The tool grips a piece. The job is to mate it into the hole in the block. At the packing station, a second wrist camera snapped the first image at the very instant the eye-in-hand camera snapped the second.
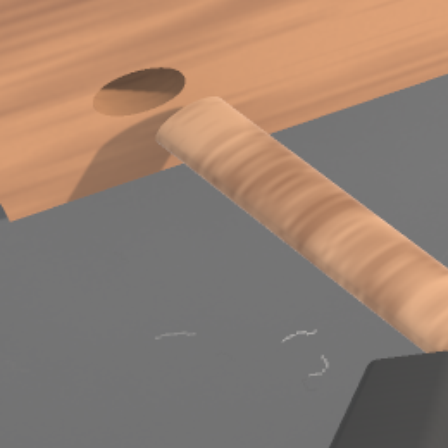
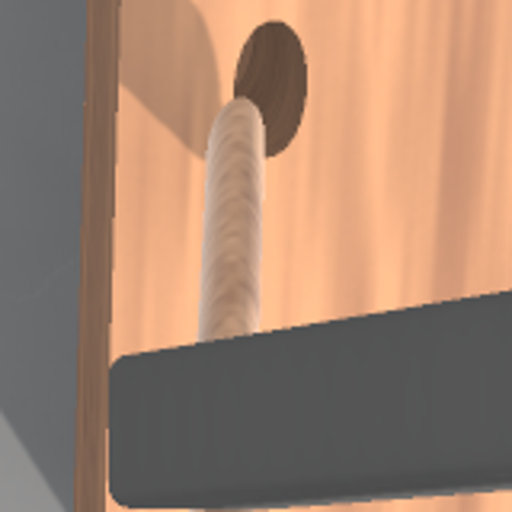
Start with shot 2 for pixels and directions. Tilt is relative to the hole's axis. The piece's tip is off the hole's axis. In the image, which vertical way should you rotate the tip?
Down
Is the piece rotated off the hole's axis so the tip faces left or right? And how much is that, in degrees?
5 deg right
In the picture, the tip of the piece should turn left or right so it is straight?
left
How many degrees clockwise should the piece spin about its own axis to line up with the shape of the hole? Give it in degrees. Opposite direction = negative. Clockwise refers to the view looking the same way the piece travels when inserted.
-1
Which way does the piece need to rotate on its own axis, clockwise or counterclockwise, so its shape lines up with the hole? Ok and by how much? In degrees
1 deg counterclockwise
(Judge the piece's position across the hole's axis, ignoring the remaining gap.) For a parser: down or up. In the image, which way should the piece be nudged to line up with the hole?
up
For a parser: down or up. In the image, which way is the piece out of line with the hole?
down
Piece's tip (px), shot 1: (189, 120)
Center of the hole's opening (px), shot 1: (139, 92)
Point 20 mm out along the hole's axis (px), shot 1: (188, 199)
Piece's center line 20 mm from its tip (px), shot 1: (312, 214)
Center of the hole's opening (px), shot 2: (270, 89)
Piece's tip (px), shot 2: (235, 150)
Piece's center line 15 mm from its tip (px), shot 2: (230, 267)
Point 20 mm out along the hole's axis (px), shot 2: (313, 139)
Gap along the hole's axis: 4 mm
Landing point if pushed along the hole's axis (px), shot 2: (228, 140)
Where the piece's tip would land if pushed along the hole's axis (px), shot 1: (180, 101)
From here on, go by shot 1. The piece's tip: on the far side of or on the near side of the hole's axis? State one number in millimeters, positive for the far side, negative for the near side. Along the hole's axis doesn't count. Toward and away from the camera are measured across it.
+3
